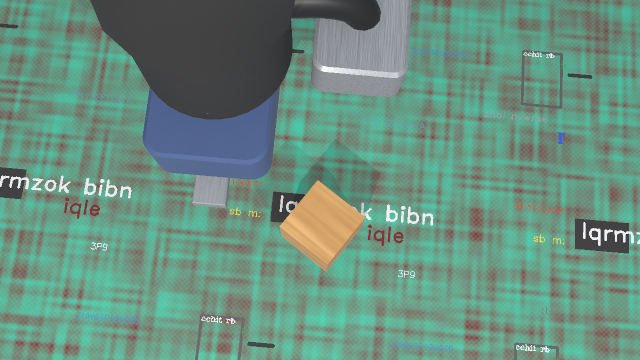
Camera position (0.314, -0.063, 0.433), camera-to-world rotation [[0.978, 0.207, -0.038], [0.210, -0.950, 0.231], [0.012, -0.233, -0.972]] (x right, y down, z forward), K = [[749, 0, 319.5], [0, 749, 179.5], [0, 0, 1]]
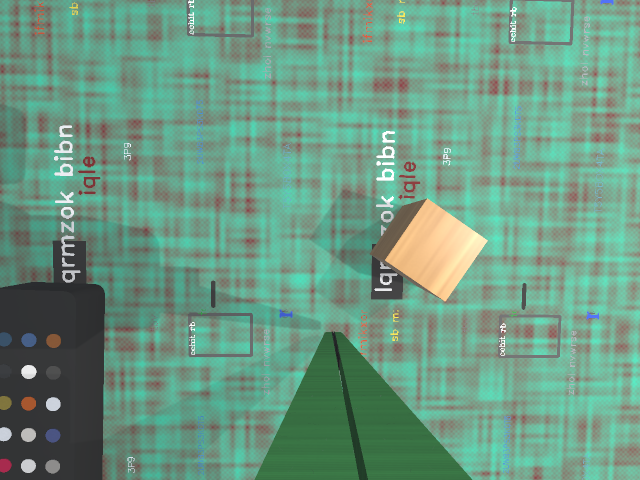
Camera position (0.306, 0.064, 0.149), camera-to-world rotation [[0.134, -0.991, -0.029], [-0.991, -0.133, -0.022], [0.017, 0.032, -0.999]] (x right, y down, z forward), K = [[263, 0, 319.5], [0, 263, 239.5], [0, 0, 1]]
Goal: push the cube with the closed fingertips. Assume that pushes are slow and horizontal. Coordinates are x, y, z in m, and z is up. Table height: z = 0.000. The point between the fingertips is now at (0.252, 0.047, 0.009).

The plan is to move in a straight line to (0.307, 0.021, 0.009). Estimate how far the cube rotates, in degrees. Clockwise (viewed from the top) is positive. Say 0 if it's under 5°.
25

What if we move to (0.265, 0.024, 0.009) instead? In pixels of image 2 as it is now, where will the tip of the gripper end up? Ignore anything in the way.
(379, 316)

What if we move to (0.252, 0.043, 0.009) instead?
(340, 336)
